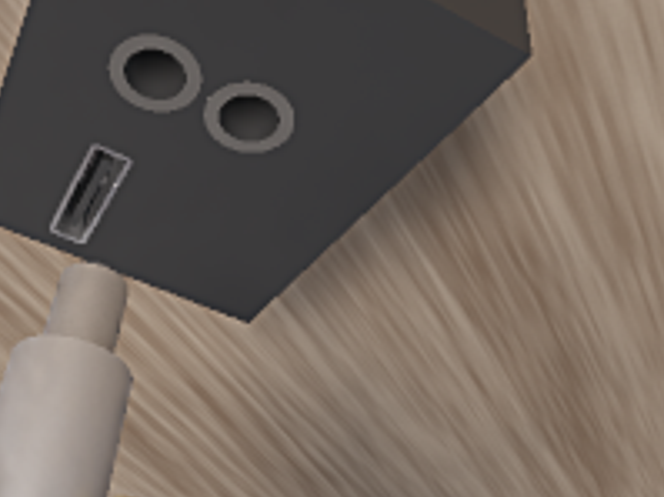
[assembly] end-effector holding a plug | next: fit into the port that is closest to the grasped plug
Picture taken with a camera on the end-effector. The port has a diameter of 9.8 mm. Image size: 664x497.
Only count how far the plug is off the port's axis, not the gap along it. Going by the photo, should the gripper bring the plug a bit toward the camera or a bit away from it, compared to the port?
A bit toward the camera, 1.9 mm.
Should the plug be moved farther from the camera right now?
No
